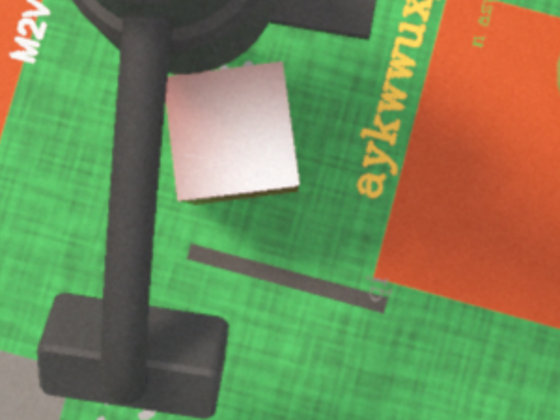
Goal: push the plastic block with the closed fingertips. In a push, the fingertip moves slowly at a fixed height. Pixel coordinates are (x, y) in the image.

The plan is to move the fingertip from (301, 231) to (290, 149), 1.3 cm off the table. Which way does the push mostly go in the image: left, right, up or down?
up

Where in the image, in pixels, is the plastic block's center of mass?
(235, 138)

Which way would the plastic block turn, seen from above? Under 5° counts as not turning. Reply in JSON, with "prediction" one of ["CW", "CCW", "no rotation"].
{"prediction": "CCW"}
